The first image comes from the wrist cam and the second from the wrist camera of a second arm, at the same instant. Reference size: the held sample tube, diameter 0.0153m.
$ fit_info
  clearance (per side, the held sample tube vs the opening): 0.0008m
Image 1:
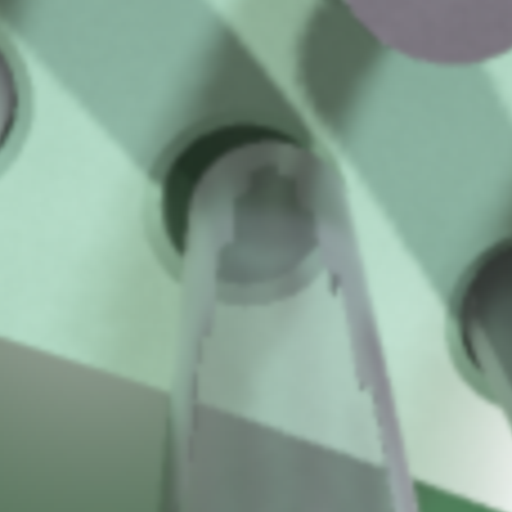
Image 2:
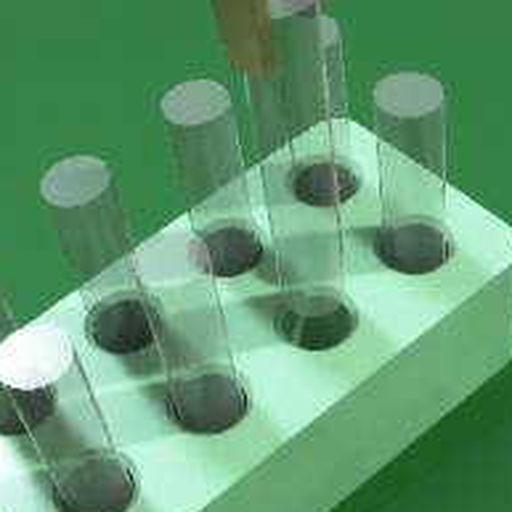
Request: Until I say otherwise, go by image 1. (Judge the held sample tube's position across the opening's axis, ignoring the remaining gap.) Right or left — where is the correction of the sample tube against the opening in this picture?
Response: Left

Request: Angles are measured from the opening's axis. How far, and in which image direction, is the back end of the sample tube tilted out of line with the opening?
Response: 2° to the left

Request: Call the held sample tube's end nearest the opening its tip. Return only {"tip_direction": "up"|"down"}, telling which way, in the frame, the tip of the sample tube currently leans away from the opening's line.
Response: {"tip_direction": "up"}

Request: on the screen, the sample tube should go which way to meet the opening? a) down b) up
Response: a

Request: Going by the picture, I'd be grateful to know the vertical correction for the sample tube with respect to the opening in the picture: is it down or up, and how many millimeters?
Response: Down, 1.0 mm
